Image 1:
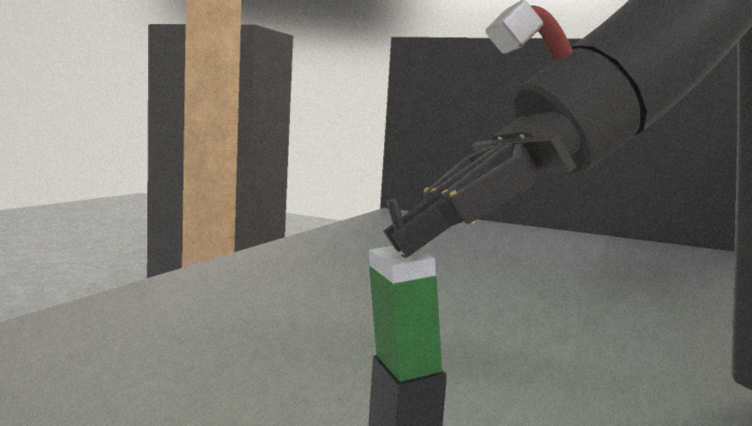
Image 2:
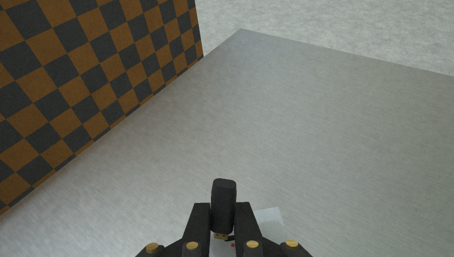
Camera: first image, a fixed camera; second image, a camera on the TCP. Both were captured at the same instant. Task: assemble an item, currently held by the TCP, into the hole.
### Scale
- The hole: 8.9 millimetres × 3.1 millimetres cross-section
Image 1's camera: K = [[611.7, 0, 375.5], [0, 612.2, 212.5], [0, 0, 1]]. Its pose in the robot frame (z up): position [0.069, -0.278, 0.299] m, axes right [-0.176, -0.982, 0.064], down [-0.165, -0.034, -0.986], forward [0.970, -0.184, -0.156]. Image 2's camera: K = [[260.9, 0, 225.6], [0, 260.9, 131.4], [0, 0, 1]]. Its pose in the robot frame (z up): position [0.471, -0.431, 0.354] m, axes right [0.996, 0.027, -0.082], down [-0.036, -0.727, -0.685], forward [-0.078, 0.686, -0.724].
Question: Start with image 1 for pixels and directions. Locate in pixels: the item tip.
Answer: (407,255)
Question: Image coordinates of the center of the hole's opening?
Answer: (404,256)
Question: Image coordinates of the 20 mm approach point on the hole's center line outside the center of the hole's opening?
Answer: (402,227)
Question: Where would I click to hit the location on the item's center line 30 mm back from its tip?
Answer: (395,212)
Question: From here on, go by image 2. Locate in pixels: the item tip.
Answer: (220,237)
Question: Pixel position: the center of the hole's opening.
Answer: (231,238)
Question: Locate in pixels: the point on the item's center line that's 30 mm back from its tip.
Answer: (223,196)
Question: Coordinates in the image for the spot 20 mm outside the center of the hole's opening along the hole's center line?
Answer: (228,217)
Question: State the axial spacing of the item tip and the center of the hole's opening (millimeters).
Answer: 2.1 mm
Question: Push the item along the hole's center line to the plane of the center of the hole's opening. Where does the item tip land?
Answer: (221,239)
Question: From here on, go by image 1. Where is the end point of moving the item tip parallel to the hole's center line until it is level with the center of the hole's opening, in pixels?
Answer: (407,258)
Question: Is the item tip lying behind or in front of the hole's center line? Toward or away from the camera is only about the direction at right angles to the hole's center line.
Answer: In front
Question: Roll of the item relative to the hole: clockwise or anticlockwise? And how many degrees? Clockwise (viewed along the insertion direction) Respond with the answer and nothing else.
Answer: Clockwise, 16°
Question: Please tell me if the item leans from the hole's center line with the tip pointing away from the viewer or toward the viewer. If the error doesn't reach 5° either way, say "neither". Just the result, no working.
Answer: Toward
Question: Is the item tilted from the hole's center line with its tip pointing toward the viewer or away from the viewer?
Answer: Toward
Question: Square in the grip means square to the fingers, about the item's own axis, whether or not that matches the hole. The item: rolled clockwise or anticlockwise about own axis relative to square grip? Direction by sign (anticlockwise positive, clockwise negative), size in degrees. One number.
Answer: -10
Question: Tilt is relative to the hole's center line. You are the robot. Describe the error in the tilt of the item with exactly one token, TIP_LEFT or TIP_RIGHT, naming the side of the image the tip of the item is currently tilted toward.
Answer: TIP_RIGHT
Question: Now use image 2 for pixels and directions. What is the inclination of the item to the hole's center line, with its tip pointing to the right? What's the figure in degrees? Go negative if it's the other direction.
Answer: -11
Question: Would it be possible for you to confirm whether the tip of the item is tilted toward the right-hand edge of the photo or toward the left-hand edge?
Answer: It is tilted toward the left-hand edge.
